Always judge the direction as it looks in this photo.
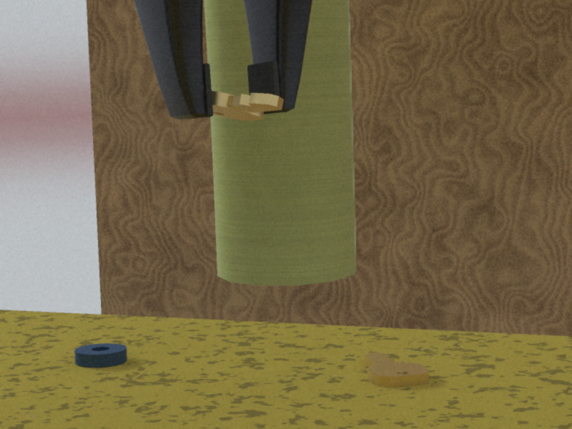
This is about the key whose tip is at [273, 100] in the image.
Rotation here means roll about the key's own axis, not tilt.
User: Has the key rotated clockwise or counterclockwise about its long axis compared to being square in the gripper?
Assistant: clockwise
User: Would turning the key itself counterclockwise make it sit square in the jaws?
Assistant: yes
